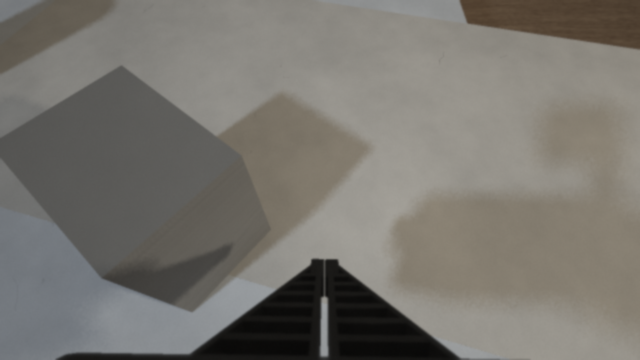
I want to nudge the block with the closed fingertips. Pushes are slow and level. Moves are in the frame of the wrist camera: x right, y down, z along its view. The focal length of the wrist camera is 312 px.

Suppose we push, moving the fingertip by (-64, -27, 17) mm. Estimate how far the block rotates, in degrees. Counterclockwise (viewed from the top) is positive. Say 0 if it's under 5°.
0
